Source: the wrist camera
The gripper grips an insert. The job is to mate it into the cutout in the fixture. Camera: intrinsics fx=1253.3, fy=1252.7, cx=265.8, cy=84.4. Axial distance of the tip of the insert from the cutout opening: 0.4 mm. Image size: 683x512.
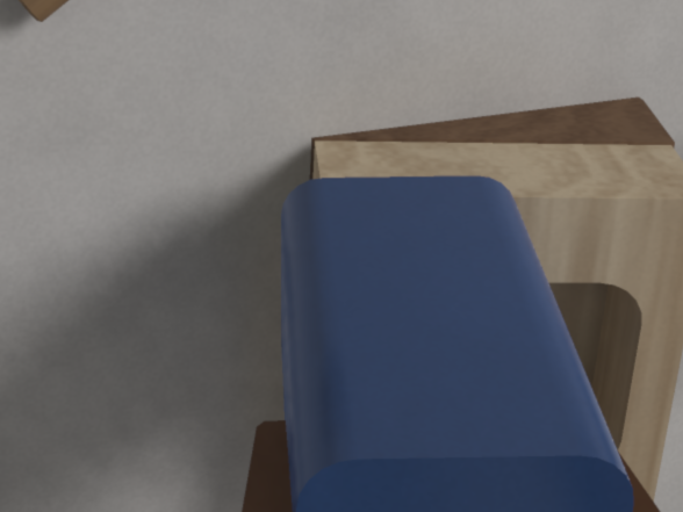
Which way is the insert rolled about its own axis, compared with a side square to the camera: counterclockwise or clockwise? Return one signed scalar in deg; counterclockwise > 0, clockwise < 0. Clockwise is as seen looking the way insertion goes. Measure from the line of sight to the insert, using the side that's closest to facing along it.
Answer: -12
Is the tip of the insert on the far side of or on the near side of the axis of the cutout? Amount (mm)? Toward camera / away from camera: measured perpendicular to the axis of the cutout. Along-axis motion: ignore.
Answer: 23.6 mm to the near side
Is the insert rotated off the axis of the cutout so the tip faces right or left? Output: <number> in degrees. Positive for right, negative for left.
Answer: 1
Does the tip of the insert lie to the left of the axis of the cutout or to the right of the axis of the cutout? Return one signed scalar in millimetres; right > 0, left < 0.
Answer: -12.4
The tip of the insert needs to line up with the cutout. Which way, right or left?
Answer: Right
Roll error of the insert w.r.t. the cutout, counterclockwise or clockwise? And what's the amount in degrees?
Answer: 2° counterclockwise
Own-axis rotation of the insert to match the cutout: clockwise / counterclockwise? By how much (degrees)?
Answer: 2° clockwise
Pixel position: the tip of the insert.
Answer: (396, 278)
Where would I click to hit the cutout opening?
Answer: (514, 383)
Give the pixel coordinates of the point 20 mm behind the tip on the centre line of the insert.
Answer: (413, 361)
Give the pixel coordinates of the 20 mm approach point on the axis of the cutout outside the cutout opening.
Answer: (545, 473)
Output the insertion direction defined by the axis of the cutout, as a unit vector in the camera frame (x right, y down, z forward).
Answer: [-0.03, -0.40, 0.92]
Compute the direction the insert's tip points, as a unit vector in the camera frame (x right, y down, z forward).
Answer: [-0.02, -0.40, 0.92]
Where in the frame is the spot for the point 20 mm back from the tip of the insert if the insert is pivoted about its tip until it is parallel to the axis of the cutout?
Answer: (415, 361)
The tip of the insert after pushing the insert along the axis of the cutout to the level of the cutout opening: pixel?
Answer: (395, 277)
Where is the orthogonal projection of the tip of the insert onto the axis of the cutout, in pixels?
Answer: (514, 384)
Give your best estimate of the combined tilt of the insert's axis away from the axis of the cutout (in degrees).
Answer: 1
